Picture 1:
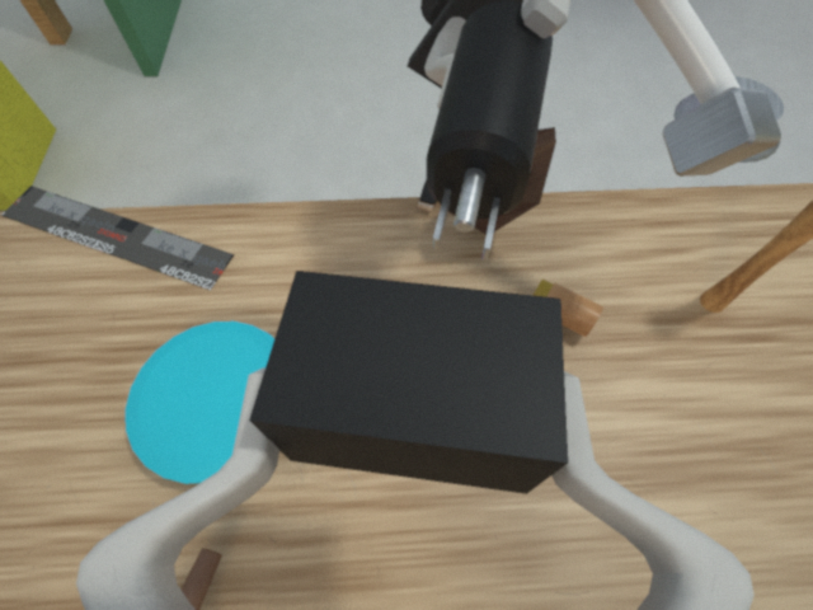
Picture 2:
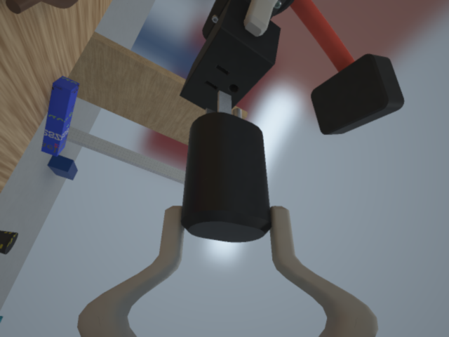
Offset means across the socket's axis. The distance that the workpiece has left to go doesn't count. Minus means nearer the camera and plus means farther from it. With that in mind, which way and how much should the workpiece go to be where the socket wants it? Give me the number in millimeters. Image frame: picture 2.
+4.9 mm
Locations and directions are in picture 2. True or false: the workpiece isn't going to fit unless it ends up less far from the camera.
False
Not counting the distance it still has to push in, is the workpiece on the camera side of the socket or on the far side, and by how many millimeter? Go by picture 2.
On the camera side, 4.9 mm.
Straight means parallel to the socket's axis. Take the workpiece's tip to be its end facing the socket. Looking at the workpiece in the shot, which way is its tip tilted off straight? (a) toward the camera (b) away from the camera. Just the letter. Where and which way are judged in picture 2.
b
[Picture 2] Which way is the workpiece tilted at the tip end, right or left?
Left
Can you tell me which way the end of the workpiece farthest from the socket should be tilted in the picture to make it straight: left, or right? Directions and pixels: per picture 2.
Left
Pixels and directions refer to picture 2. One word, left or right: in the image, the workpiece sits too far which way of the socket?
right
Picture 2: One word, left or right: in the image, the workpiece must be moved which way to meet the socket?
left
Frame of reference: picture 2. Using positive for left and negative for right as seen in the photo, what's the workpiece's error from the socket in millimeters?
-4.6 mm
